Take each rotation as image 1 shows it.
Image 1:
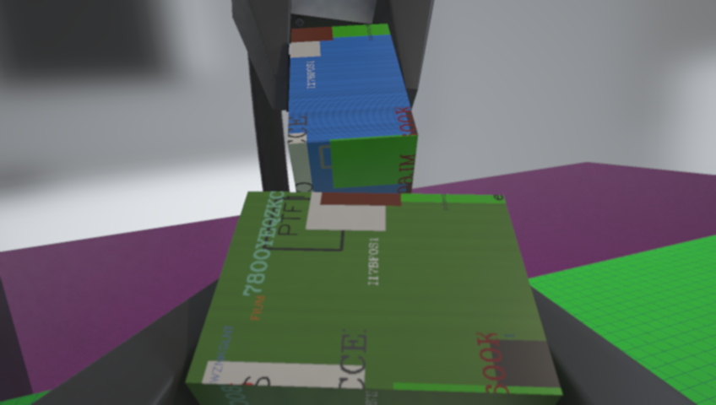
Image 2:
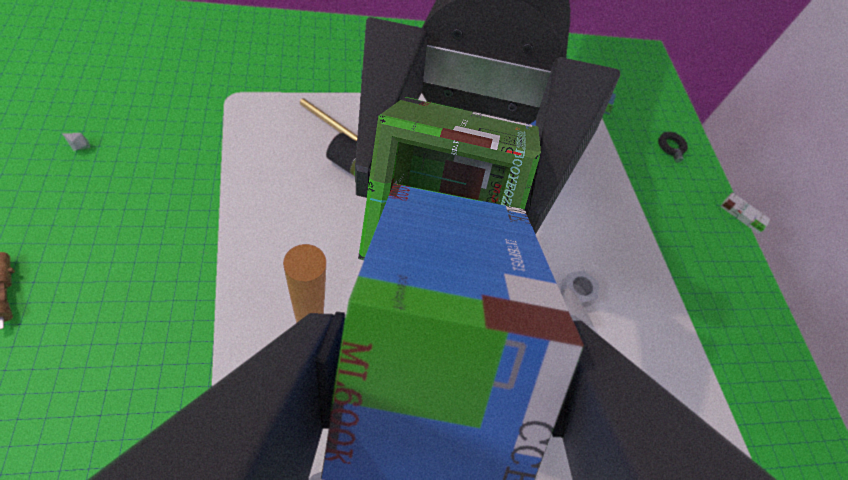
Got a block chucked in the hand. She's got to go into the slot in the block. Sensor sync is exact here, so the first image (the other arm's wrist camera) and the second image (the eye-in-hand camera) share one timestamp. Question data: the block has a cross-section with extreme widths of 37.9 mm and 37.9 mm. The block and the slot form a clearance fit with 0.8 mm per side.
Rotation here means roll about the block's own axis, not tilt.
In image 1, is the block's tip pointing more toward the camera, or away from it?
toward
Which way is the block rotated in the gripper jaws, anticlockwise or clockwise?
anticlockwise
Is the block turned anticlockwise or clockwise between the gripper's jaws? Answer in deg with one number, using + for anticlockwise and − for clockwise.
11
